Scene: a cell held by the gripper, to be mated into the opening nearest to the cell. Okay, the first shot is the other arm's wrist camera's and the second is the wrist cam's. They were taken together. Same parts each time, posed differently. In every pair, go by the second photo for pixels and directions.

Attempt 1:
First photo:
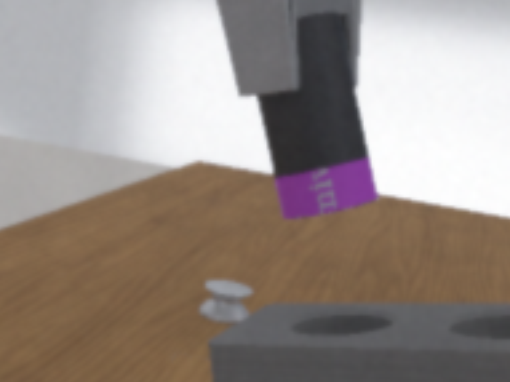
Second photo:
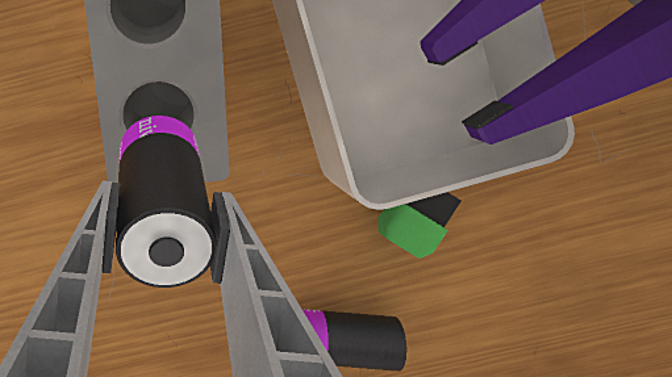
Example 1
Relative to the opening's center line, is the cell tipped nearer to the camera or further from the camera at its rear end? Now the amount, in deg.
Further, 7°

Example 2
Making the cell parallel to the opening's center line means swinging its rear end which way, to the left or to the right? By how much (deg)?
Left, 2°

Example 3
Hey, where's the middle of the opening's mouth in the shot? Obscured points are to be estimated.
[158, 116]

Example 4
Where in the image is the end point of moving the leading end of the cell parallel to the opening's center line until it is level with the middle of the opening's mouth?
[158, 116]

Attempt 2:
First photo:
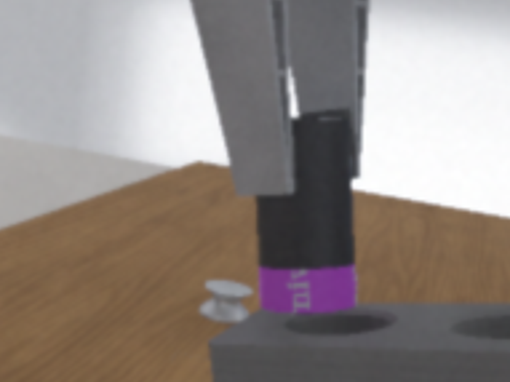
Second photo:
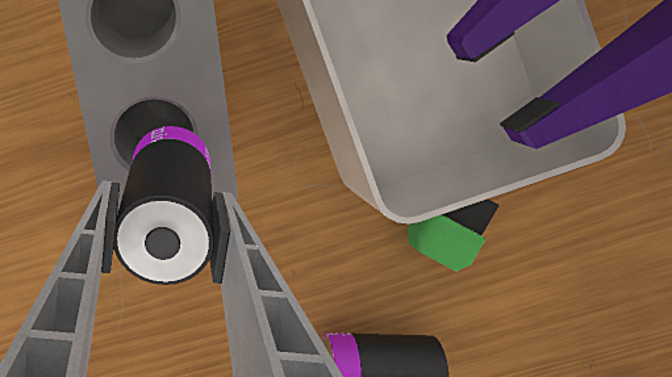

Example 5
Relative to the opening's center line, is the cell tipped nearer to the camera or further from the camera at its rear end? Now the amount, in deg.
Nearer, 1°

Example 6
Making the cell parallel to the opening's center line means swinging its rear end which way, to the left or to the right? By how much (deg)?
Right, 4°

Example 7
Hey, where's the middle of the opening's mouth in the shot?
[154, 138]

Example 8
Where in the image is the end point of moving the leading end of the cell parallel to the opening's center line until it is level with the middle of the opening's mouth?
[171, 155]

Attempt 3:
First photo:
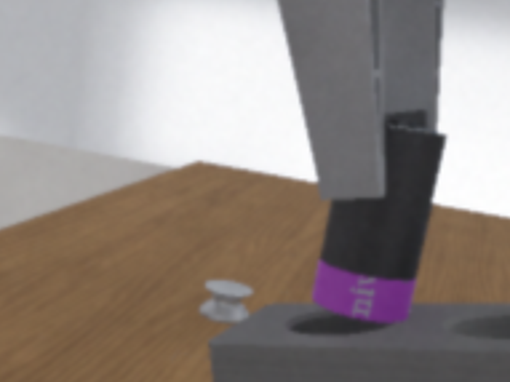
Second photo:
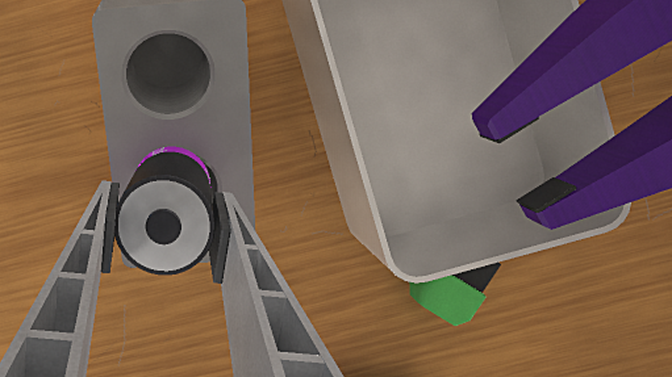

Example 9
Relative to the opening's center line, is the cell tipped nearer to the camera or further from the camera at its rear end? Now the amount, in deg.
Nearer, 15°

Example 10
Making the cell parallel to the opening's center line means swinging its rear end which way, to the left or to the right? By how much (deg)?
Right, 3°

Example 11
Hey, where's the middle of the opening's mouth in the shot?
[178, 192]

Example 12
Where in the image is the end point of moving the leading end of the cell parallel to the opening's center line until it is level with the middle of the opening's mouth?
[171, 179]

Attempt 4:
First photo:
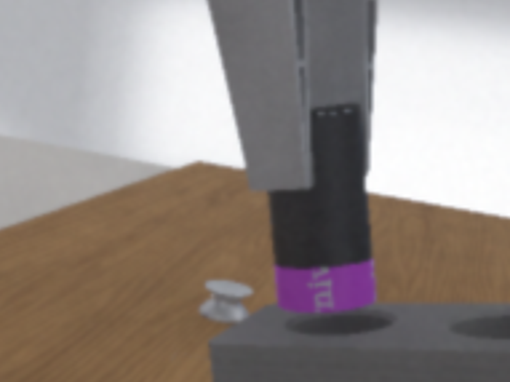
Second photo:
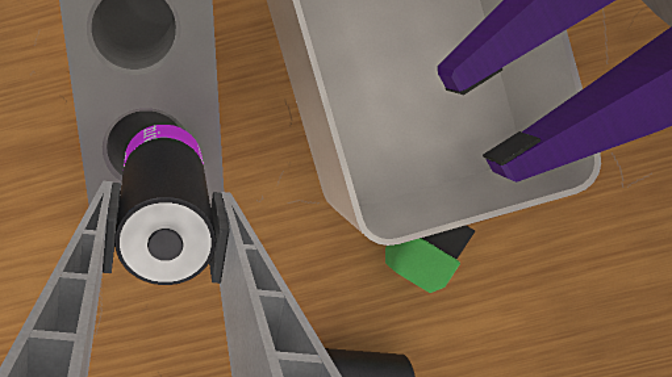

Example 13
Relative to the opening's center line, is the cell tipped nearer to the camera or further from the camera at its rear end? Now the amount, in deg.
0°

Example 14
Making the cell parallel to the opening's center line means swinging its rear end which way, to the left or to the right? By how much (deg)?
0°

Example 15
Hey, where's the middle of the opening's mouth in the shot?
[146, 149]

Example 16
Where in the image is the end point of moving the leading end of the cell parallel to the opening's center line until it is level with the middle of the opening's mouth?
[163, 151]
